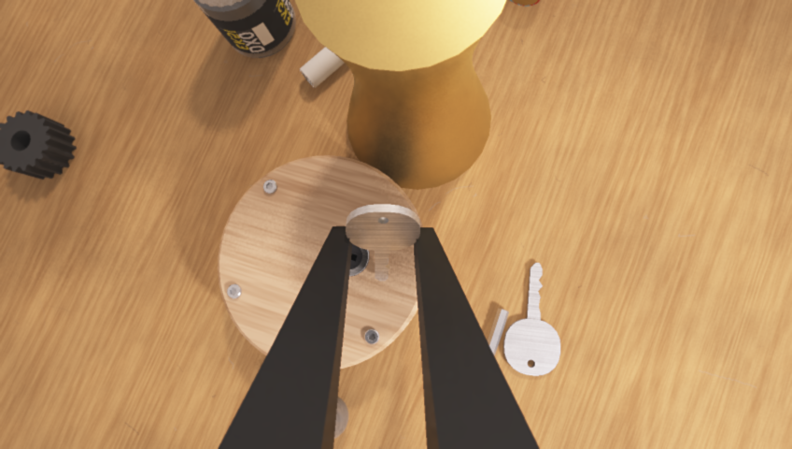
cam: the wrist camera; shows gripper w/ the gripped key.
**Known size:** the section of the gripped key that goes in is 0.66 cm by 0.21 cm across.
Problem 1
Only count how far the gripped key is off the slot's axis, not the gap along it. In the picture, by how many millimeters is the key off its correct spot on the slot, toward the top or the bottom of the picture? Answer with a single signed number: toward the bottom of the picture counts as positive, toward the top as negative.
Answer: +10.7 mm
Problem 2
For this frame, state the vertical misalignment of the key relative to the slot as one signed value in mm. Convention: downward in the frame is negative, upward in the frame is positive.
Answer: -10.7 mm
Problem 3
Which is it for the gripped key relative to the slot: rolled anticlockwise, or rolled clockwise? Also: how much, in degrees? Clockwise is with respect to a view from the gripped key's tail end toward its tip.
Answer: anticlockwise, 18 degrees
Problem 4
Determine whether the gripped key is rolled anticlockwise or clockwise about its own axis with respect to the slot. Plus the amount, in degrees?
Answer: anticlockwise, 18 degrees
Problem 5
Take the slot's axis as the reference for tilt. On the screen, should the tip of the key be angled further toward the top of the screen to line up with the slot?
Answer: Yes
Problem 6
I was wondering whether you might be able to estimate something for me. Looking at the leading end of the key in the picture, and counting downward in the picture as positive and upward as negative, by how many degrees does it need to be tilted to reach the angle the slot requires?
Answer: -25°
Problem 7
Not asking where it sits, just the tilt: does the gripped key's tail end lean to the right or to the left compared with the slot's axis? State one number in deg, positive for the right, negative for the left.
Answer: 7
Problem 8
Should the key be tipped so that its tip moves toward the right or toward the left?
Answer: Its tip should move toward the right.
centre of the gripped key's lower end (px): (382, 279)
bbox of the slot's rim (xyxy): [340, 250, 357, 261]
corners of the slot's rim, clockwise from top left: (342, 250), (357, 255), (355, 261), (340, 256)
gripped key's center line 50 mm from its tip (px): (383, 217)
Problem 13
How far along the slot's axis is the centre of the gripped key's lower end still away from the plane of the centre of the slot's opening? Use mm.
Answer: Unclear from nearly end-on: probably 0 to 18 mm. A look from the side would settle it.
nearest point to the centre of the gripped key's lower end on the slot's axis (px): (348, 255)
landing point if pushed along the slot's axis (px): (383, 279)
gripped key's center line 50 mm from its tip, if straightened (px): (364, 276)
